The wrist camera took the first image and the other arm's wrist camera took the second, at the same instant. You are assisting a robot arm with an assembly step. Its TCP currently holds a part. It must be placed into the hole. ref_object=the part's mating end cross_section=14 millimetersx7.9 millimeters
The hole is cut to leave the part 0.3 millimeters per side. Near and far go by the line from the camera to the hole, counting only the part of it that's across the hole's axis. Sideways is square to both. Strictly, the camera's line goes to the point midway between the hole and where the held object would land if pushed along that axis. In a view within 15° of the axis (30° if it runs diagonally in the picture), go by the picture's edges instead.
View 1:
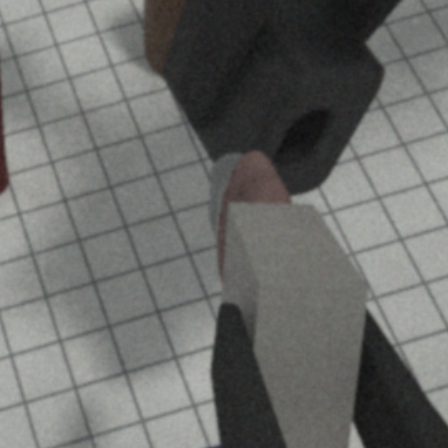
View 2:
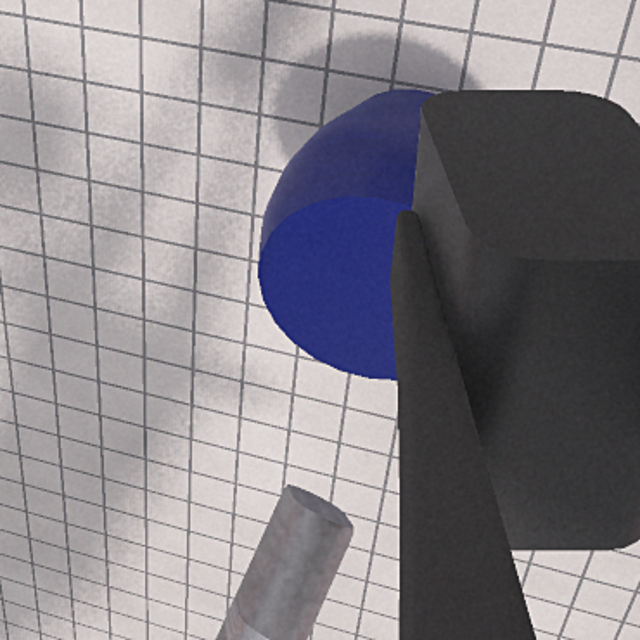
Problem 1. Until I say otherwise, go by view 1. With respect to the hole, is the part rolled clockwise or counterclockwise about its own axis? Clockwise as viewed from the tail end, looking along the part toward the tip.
Counterclockwise

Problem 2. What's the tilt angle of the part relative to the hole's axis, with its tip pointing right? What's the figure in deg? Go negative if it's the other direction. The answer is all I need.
1

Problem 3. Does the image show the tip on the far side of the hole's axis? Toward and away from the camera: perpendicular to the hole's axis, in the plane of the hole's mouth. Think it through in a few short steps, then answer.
View 1: tip at (232, 192), hole at (303, 140)
View 2: tip at (319, 505), hole at (495, 445)
Let g be the gap along the axis, d the offset away from view 1's camera, and s the offset to the right in view 1
s ≈ -14.8 mm
In view 1 it looks 1.0 mm out along the axis: 0.86 g + 0.51 d + 0.02 s = 1.0
In view 2 it looks 11.0 mm out along the axis: 0.75 g - 0.62 d + 0.22 s = 11.0
Solving: g = 8.8 mm, d = -12.3 mm
Answer: No

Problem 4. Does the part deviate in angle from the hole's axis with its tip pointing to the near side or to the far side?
Far side
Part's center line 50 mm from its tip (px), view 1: (279, 308)
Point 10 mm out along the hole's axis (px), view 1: (330, 180)
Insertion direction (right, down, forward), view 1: [-0.31, -0.77, 0.55]
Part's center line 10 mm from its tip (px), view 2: (283, 587)
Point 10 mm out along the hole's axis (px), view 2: (484, 510)
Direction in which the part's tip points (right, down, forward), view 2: [0.43, -0.90, 0.11]
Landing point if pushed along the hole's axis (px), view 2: (322, 447)
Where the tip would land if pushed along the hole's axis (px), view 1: (209, 154)

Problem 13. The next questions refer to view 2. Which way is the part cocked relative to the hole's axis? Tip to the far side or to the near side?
Far side

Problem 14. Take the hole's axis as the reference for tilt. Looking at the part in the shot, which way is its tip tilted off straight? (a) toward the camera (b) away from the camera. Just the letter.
b
